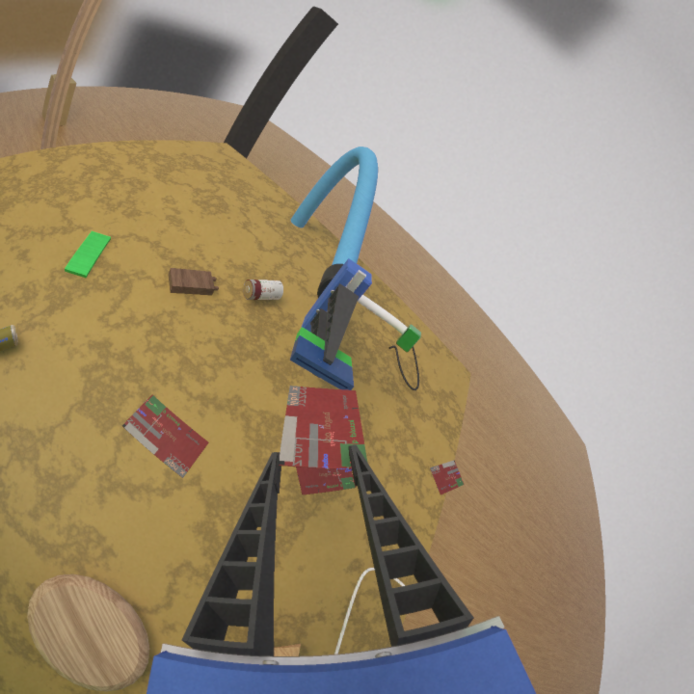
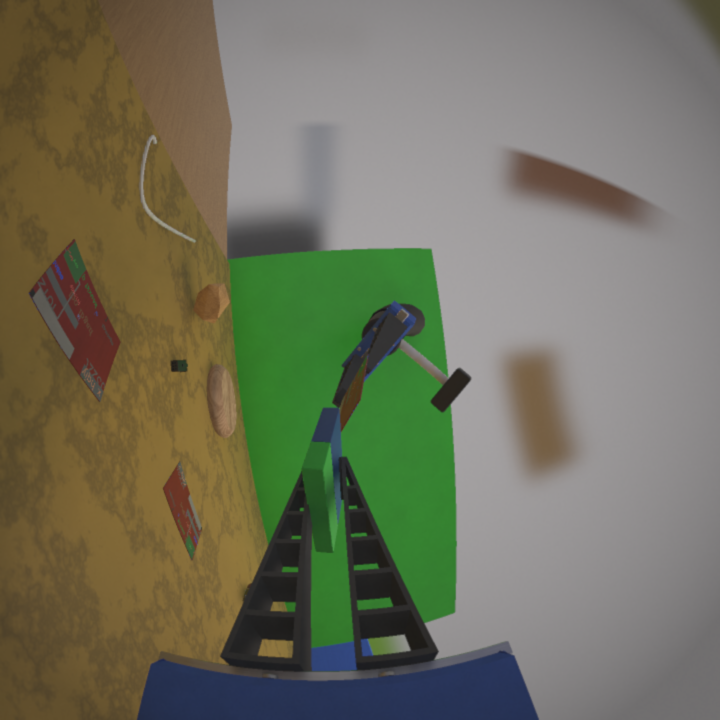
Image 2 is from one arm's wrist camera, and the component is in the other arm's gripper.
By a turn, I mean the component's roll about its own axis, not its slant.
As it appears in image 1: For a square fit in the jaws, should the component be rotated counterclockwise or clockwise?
counterclockwise
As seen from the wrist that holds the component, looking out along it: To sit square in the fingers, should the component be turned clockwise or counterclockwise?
counterclockwise
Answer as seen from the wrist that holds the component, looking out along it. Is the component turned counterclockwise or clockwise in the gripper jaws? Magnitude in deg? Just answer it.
clockwise, 10 degrees
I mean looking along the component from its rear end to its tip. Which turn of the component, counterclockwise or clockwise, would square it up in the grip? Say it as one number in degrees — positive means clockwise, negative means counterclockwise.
-10
